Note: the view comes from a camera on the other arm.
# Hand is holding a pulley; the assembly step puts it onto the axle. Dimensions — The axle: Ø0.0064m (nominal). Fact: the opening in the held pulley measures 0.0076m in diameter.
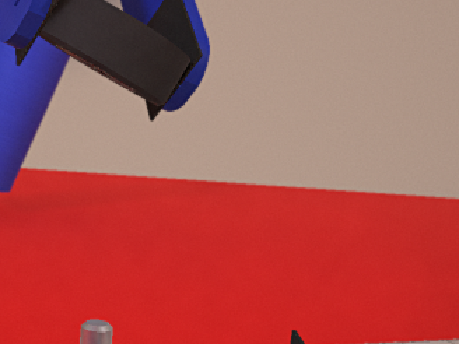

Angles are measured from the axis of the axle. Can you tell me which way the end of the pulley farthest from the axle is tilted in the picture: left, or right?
Right
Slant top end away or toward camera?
toward
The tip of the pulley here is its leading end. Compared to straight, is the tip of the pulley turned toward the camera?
Yes
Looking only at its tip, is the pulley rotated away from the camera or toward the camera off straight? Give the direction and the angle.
Toward the camera, 2°
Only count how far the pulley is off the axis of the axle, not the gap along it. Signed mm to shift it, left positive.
-5 mm
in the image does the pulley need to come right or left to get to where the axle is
right
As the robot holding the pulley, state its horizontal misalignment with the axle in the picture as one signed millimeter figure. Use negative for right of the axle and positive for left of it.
+5 mm
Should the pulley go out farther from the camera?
No
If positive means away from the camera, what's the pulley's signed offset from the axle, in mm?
+10 mm
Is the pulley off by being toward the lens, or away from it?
Away from the lens, 10 mm.
